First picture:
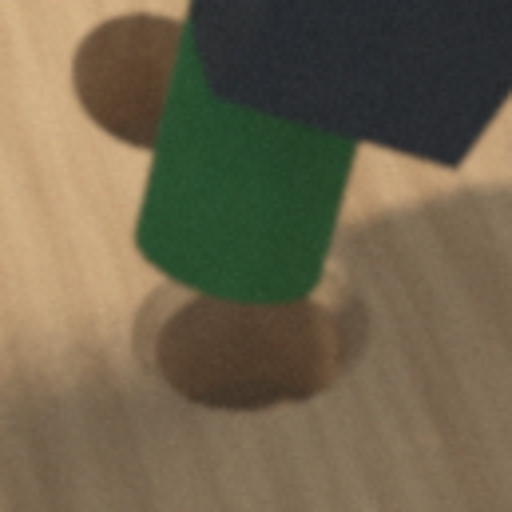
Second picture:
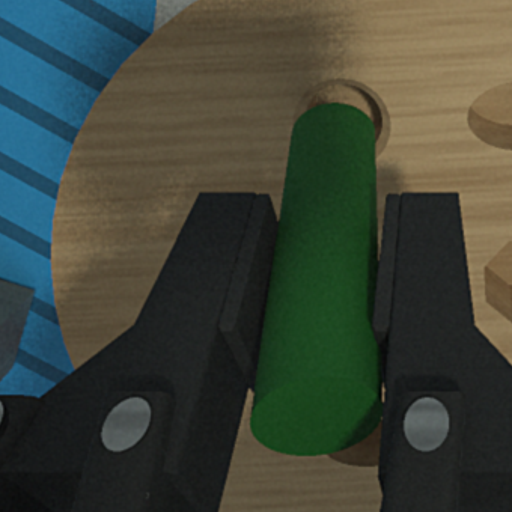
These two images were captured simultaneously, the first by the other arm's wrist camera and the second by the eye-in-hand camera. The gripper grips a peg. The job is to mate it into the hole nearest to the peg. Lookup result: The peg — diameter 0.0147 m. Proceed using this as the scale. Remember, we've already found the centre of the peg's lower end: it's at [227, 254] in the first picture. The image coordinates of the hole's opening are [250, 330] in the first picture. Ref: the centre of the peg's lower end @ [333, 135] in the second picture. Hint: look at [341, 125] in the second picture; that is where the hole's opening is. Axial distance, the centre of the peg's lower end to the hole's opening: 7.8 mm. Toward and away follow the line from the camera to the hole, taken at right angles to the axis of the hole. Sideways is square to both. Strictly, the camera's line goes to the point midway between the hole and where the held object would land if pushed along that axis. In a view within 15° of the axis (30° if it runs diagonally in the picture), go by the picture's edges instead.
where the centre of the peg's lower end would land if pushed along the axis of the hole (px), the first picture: [231, 332]
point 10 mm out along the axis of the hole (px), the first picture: [246, 228]
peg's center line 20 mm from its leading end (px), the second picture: [328, 226]
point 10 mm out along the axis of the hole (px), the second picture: [330, 149]
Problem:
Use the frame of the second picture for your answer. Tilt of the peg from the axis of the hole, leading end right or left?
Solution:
left
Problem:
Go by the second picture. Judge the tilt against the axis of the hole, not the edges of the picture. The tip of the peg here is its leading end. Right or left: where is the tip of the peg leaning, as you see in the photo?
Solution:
left
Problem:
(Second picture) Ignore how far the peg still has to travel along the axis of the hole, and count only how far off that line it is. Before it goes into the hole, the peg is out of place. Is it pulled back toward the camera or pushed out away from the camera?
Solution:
Pulled back
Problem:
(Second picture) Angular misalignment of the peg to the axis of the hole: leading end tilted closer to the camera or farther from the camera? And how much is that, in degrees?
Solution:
12° closer
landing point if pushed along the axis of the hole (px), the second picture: [341, 118]
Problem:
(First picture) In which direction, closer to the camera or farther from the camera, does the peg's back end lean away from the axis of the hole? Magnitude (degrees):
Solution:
11° farther
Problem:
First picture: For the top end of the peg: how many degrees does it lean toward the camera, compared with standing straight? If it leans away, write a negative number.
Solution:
-11°
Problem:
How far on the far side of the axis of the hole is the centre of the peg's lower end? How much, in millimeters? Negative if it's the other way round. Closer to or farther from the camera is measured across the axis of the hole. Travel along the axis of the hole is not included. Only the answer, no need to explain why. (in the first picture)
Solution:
-0.2
